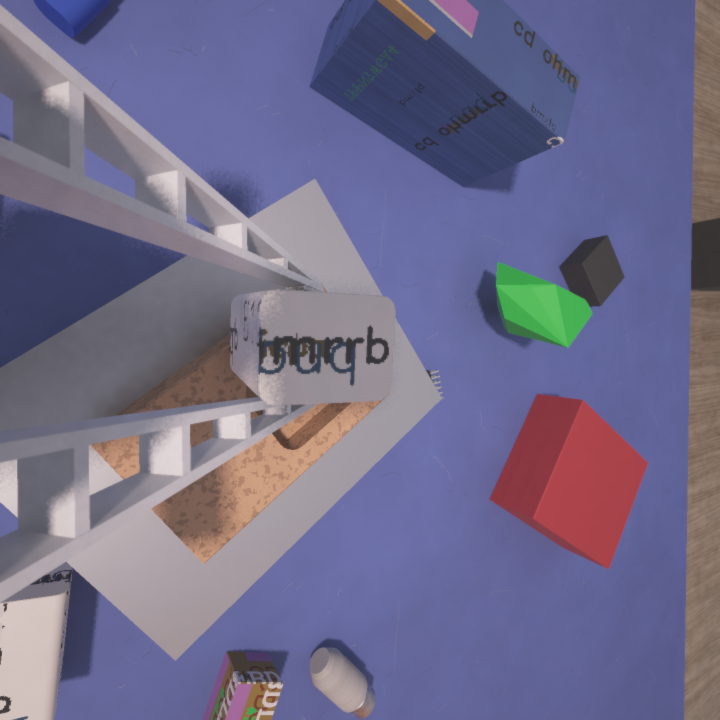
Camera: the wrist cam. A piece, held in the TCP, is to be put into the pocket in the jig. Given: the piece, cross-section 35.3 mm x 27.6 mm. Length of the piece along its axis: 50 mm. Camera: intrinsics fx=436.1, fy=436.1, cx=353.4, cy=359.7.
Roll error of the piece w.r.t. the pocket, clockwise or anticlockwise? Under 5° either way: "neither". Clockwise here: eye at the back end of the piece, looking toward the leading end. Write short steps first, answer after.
Across its leading end, its midline runs from [281, 374] to [283, 296]
Matched to the pocket, that would run from [303, 367] to [259, 303]
So it's rolled about 36° clockwise
=> clockwise

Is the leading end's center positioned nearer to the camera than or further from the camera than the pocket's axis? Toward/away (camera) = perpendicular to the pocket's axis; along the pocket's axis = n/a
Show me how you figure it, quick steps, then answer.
Leading end at [282, 336], pocket at [307, 389]
Gap along the axis ≈ 5.9 mm
Pushed straight in, it lands at [276, 336]
Its miss has a component of 37.7 px nearer to the camera
Scale that way ≈ 2.54 px/mm
Offset = 37.7 / 2.54 = 14.8 mm
=> nearer

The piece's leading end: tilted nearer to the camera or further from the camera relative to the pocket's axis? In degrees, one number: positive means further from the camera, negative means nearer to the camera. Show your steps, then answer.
If it were straight, the piece would be seen about 19° from end-on
It's seen about 14° from end-on
Its back end leans 19 - 14 = 5° nearer to the camera, so its leading end points further from the camera
=> +5

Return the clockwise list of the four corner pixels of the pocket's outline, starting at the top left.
[238, 389], [323, 323], [366, 389], [290, 457]

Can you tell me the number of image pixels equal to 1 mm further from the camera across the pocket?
2.4

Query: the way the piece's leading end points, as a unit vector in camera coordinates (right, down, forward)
[-0.39, -0.11, 0.91]

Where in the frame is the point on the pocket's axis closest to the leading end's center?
[313, 391]

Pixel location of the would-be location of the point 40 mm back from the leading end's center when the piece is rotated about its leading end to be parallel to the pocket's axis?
[331, 335]
